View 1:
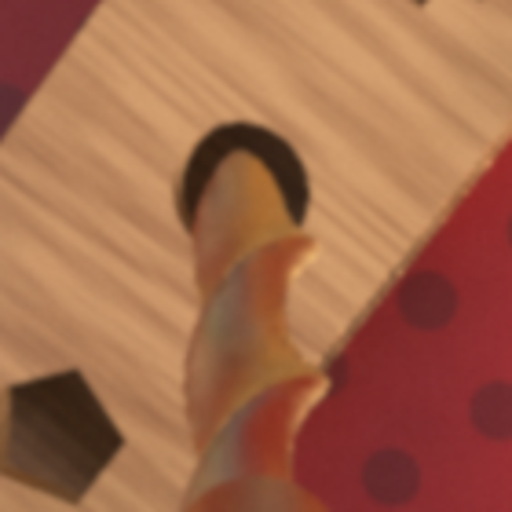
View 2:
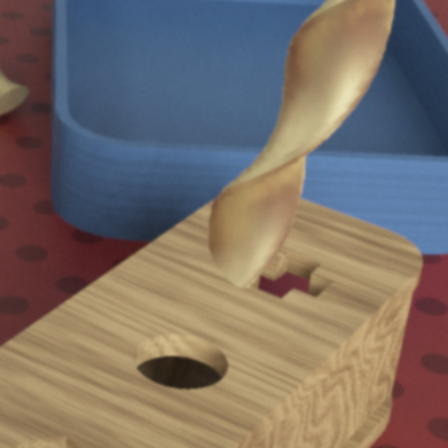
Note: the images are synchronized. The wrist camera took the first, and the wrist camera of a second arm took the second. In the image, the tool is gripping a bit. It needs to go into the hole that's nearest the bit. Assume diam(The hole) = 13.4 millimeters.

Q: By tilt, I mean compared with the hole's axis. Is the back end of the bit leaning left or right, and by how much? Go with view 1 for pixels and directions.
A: Right, 13°
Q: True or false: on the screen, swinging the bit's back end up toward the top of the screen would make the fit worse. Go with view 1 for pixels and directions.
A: False
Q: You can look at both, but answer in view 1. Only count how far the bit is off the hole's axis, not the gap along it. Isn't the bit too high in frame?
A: Yes
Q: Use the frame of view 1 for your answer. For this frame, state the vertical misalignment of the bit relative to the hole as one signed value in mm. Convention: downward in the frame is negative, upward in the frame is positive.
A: +1.0 mm
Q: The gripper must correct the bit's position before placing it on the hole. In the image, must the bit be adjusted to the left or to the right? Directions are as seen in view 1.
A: To the left
